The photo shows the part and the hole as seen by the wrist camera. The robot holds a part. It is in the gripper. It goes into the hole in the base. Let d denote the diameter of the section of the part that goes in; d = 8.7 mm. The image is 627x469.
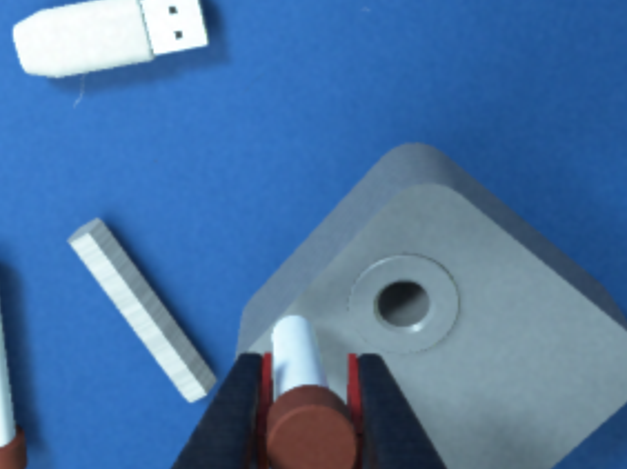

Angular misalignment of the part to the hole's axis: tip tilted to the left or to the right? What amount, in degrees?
5° left
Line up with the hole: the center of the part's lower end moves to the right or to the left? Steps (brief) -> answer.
Tip at [294, 336], hole at [404, 306]
Gap along the axis ≈ 7.3 mm
Pushed straight in, it lands at [294, 318]
Its miss has a component of 110.1 px to the left
Scale that way ≈ 4.79 px/mm
Offset = 110.1 / 4.79 = 23.0 mm
Answer: right
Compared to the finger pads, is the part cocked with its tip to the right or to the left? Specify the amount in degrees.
4° left
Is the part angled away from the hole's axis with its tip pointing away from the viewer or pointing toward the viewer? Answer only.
away
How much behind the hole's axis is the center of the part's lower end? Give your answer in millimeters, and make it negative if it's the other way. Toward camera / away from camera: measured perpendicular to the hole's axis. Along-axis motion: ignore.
1.0
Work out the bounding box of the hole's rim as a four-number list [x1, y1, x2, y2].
[378, 283, 430, 329]
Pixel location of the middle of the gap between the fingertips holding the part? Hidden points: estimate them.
[310, 383]
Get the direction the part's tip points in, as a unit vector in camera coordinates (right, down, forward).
[-0.06, -0.07, 1.00]
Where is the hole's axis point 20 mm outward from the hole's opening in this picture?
[414, 359]
